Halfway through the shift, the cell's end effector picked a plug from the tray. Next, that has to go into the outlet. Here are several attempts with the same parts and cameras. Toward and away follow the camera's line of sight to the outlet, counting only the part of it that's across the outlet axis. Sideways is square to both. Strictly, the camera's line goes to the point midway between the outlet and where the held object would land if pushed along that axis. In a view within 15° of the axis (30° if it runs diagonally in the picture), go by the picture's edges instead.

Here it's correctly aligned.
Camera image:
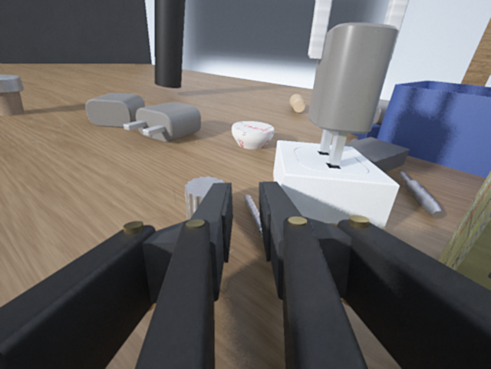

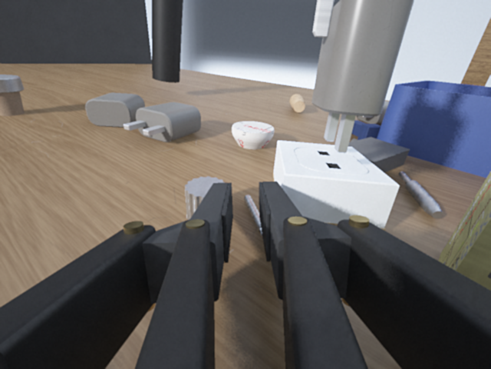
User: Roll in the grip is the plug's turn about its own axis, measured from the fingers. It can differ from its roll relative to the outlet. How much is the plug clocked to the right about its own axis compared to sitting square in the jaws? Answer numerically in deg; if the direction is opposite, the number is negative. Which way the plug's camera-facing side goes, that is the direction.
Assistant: 0

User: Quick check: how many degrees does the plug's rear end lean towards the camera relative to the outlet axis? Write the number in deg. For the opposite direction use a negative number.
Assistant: 0

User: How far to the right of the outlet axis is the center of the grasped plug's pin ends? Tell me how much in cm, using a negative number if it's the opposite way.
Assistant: 0.1

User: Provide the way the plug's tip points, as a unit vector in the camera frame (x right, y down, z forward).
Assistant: [-0.07, 0.91, 0.41]

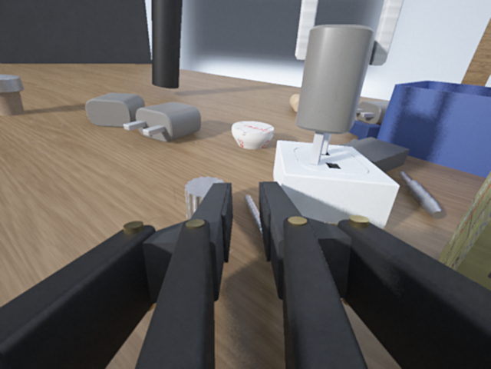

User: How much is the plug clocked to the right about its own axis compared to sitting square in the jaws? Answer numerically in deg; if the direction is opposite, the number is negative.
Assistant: -23

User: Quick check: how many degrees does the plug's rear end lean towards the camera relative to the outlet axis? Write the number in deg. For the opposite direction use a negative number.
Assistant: 0

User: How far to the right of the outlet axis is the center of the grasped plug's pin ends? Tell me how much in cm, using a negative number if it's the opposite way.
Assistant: -0.5

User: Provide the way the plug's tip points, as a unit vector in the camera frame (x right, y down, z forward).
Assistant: [-0.07, 0.91, 0.41]

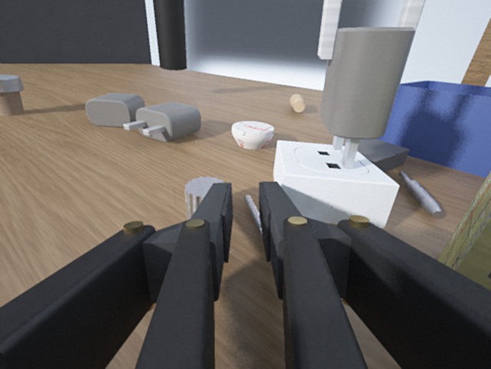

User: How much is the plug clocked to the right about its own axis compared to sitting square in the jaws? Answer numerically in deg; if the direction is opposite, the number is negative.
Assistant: 0

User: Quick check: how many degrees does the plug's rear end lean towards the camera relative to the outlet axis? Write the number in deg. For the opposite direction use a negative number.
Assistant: 9

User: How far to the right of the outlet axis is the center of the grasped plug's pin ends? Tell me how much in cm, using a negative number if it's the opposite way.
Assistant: 0.6

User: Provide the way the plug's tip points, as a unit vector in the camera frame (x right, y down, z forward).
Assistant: [0.01, 0.85, 0.52]

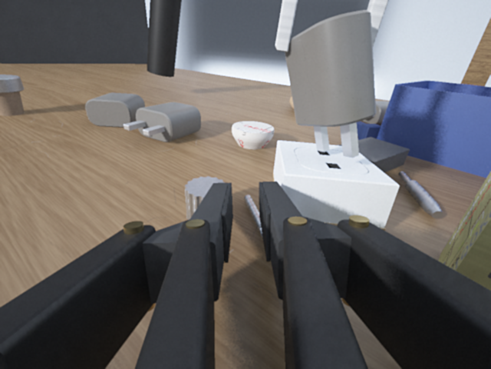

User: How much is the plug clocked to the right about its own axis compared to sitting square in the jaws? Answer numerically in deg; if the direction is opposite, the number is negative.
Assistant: 24

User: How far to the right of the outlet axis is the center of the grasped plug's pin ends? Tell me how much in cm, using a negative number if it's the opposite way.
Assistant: 0.3

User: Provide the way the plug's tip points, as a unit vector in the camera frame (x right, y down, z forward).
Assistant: [0.23, 0.91, 0.33]

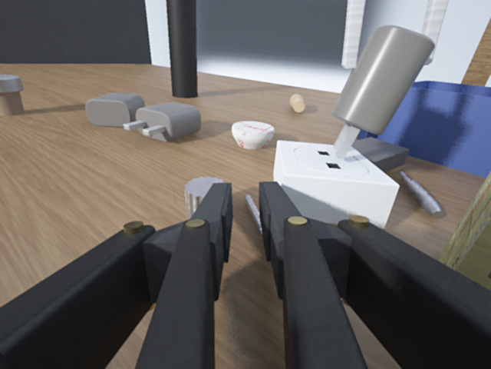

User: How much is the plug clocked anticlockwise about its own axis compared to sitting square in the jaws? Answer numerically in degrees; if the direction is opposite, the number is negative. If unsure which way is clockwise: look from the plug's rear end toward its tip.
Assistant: -12

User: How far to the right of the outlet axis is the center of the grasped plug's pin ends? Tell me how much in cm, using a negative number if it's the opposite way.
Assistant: 0.4

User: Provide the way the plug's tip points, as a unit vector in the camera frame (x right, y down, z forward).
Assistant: [-0.34, 0.85, 0.40]

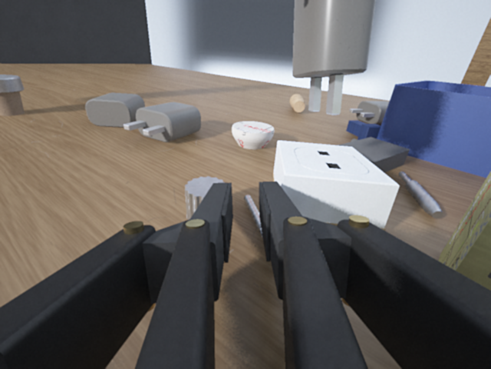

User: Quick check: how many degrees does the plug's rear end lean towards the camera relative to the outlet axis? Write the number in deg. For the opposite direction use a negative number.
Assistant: -1

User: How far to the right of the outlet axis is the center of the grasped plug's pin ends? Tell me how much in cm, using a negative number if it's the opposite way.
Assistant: -0.7

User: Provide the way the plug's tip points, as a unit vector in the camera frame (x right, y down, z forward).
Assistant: [0.03, 0.93, 0.35]

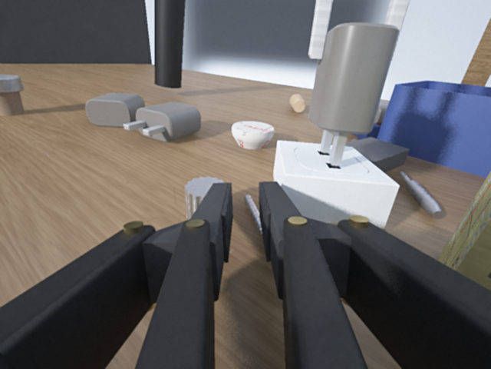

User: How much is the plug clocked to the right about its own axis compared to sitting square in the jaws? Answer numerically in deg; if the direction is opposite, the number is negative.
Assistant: 0

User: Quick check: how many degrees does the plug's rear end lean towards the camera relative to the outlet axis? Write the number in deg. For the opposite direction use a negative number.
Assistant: 0

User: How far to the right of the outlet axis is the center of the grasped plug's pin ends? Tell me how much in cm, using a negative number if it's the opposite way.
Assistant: 0.0

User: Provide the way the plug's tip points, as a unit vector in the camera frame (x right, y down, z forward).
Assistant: [-0.07, 0.91, 0.41]
